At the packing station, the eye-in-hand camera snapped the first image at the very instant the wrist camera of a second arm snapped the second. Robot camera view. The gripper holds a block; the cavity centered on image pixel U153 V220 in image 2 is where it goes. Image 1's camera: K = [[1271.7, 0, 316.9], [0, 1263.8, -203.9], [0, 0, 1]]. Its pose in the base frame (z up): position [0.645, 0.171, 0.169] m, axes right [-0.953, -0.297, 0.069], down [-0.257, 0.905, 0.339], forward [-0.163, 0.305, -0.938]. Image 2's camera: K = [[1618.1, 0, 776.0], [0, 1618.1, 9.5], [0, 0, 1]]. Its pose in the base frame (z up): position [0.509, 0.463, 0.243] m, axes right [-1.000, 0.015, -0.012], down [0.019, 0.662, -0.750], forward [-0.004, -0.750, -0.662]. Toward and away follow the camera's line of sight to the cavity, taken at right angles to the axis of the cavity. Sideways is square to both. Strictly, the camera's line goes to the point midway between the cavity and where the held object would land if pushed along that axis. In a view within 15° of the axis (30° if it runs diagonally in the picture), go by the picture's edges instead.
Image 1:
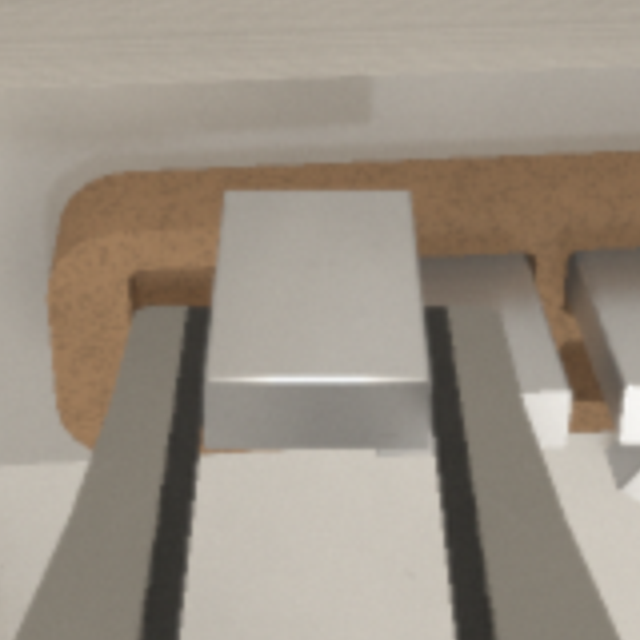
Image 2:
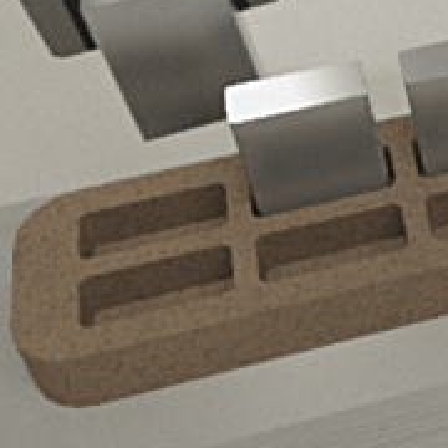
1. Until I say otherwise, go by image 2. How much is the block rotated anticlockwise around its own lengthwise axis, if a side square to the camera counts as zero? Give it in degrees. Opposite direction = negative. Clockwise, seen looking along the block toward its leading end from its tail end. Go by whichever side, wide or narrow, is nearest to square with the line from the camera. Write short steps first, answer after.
Across its leading end, its midline runs from (143, 127) to (270, 92)
Square to the camera, that would run from (145, 135) to (268, 84)
So it's rolled about 12° clockwise
So: -12

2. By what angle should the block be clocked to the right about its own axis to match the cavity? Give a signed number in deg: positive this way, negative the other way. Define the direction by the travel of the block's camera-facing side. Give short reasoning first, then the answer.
Across its leading end, its midline runs from (143, 127) to (270, 92)
Matched to the cavity, that would run from (143, 127) to (270, 92)
So it's rolled about 0°
So: 0

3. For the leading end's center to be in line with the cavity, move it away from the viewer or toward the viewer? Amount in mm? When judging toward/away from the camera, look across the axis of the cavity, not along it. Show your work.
Image 2: leading end at (207, 109), cavity at (153, 220)
Image 1: leading end at (317, 219), cavity at (224, 300)
Let g be the gap along the axis, d the offset away from image 2's camera, and s the offset to the right in image 2
s ≈ 14.2 mm
In image 2 it looks 14.5 mm out along the axis: 0.71 g + 0.7 d - 0.02 s = 14.5
In image 1 it looks -8.6 mm out along the axis: 0.66 g - 0.73 d - 0.16 s = -8.6
Solving: g = 6.5 mm, d = 14.5 mm
So: 14.5 mm toward
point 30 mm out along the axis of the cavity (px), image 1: (225, 503)
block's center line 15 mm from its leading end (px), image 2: (179, 46)
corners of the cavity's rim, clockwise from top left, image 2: (77, 214), (225, 180), (229, 225), (78, 261)
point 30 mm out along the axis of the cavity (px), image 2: (101, 92)
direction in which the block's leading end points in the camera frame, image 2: [0.08, 0.75, 0.66]
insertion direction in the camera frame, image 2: [0.01, 0.75, 0.66]
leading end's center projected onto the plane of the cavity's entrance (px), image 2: (216, 135)
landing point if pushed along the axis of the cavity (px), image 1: (313, 185)
